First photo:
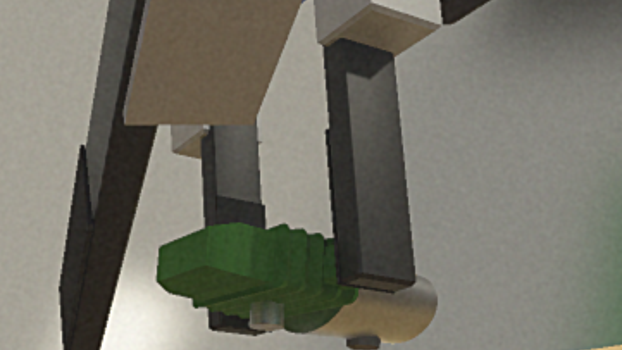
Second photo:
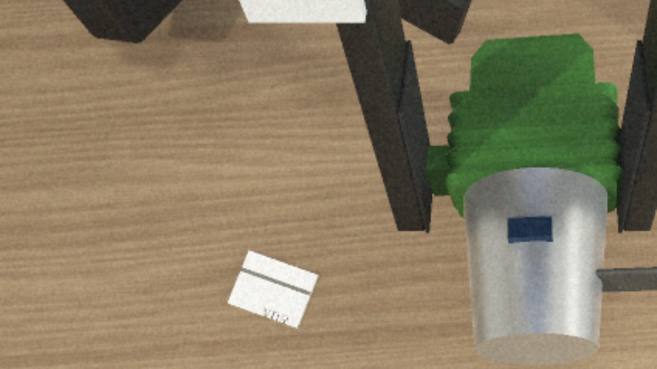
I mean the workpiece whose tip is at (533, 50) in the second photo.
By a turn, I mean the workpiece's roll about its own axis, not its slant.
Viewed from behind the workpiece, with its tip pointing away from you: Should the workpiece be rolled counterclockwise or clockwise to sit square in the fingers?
clockwise
